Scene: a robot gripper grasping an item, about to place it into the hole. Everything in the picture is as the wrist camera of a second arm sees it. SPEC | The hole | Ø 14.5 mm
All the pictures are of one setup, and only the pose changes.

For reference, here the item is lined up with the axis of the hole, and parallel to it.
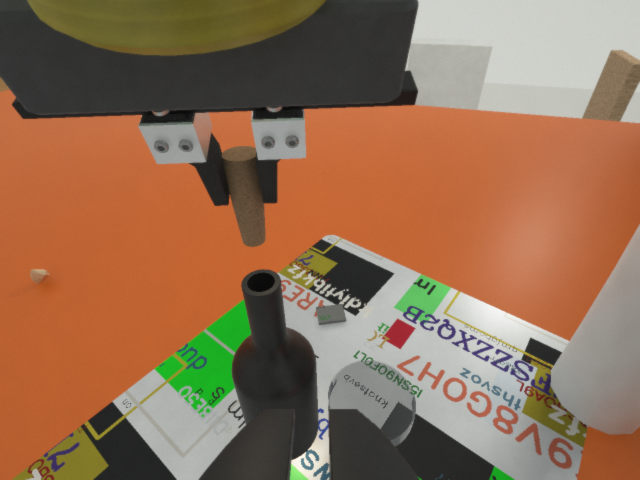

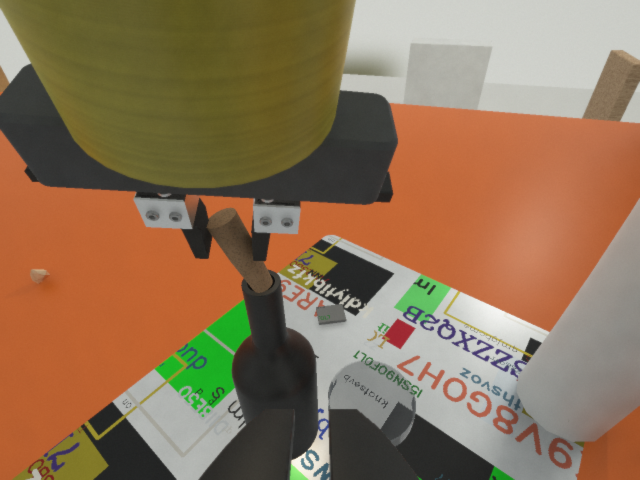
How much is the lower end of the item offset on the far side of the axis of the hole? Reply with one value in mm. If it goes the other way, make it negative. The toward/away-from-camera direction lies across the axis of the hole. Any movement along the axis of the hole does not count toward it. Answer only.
-4
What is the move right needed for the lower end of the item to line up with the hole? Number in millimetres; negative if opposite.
-1
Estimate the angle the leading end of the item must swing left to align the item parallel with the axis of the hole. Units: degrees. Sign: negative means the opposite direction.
18
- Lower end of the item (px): [262, 284]
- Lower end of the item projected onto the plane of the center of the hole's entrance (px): [263, 287]
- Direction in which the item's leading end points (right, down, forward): [0.33, 0.74, 0.58]
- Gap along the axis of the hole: 2 mm

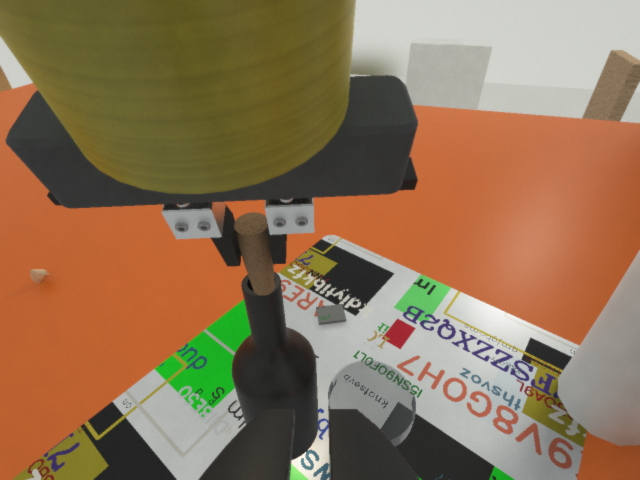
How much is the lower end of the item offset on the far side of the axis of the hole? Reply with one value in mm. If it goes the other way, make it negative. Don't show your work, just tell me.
-5
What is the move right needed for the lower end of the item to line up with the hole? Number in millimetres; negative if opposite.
-1
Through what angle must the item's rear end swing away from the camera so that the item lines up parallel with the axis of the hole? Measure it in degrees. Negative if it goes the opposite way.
7
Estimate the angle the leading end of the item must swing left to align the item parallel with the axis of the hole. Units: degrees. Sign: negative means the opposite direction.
1
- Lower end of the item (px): [263, 287]
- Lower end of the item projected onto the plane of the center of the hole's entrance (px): [264, 288]
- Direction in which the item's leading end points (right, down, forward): [0.01, 0.71, 0.70]
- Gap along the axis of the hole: 1 mm

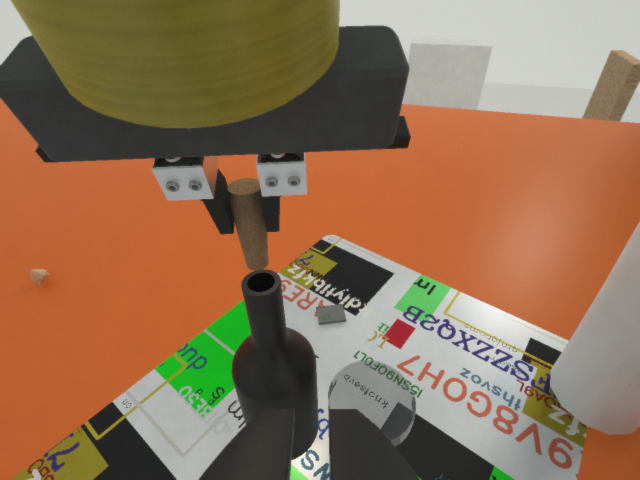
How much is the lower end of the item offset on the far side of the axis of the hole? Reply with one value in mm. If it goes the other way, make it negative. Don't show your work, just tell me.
0
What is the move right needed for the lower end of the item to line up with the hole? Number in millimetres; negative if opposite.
0
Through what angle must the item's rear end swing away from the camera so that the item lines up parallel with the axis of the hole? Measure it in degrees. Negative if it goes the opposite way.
0
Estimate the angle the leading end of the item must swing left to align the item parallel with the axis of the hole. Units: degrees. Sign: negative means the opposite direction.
0
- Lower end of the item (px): [257, 263]
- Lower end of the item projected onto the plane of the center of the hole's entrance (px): [260, 281]
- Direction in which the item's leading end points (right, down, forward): [0.02, 0.79, 0.61]
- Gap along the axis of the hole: 13 mm

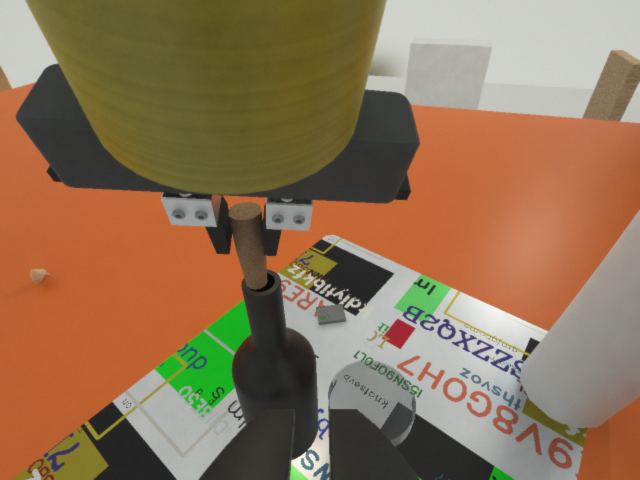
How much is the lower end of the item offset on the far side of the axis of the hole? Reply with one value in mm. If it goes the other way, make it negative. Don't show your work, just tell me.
-1
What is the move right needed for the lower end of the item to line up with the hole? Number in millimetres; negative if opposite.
2
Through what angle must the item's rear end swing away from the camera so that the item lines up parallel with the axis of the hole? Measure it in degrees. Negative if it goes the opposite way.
0
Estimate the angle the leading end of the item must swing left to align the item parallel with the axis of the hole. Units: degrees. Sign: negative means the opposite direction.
0
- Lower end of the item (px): [256, 281]
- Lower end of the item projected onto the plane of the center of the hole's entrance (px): [257, 283]
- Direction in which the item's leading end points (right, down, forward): [0.02, 0.79, 0.61]
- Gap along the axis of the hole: 1 mm

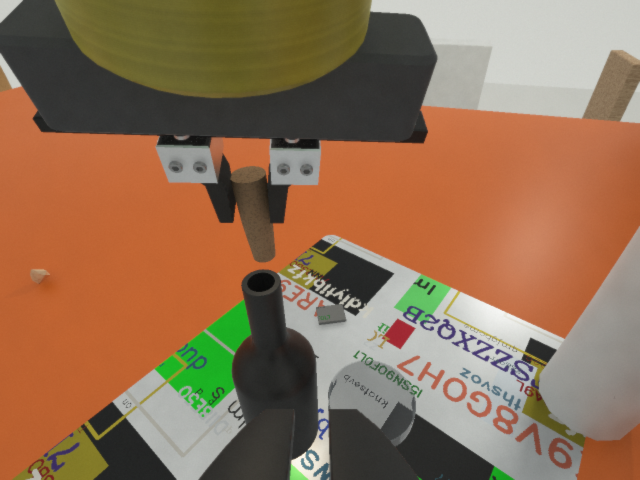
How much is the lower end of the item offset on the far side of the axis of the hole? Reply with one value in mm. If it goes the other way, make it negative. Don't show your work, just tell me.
-3
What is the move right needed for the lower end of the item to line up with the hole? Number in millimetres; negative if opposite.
-4
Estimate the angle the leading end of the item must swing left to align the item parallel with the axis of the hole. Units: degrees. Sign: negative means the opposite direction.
3
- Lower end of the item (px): [264, 255]
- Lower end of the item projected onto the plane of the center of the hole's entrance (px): [268, 284]
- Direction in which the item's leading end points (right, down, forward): [0.06, 0.79, 0.61]
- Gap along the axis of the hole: 20 mm

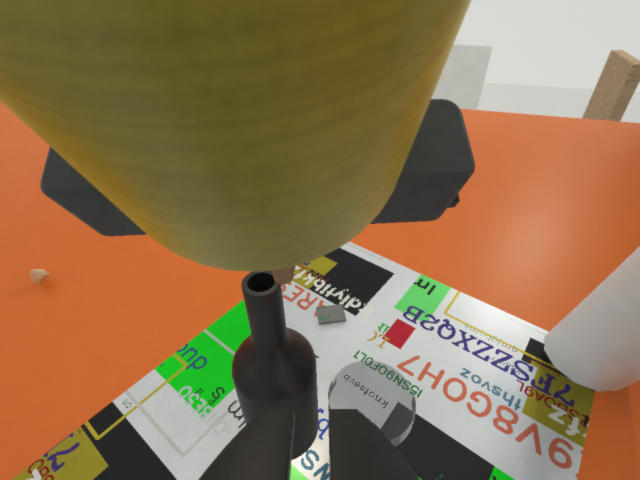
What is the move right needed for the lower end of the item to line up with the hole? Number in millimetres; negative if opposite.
-12
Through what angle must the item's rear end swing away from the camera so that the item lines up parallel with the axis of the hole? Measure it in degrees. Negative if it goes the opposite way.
17
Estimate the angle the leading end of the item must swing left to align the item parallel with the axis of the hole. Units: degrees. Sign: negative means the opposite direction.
-2
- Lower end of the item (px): [283, 275]
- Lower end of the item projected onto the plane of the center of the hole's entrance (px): [284, 279]
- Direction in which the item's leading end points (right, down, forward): [-0.07, 0.59, 0.80]
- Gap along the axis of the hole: 3 mm

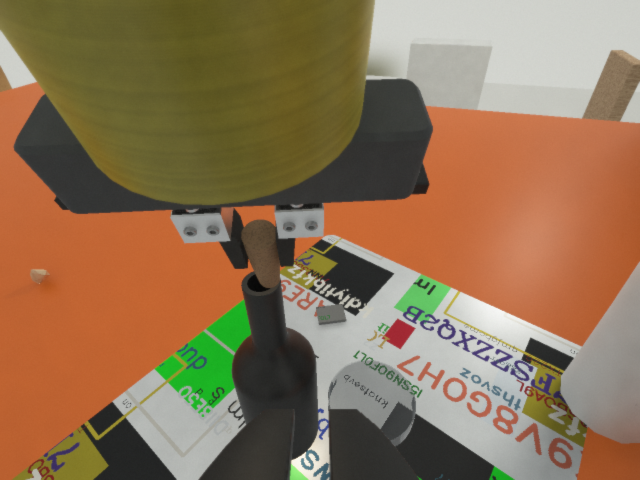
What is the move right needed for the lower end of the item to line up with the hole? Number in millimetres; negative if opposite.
-5
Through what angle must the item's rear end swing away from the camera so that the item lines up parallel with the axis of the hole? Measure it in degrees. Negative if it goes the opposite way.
22
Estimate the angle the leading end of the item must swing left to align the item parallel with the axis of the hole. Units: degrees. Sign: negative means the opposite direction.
3
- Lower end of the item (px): [269, 278]
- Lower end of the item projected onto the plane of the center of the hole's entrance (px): [270, 281]
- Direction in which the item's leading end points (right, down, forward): [-0.02, 0.51, 0.86]
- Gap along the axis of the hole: 2 mm
